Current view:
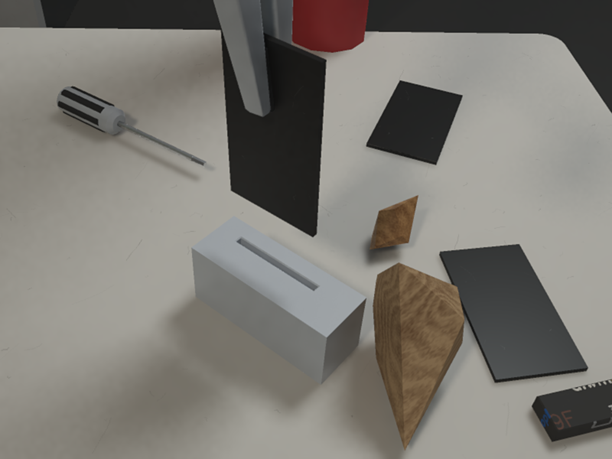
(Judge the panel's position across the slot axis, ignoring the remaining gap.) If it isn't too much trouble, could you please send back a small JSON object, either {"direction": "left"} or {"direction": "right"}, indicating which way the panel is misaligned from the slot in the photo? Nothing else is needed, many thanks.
{"direction": "left"}
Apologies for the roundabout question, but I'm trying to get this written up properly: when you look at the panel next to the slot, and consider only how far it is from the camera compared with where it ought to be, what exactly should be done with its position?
Move it closer to the camera
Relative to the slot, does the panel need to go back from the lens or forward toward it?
Forward toward the lens, 2.3 mm.
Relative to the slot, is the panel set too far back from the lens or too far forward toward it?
Too far back from the lens, 2.3 mm.
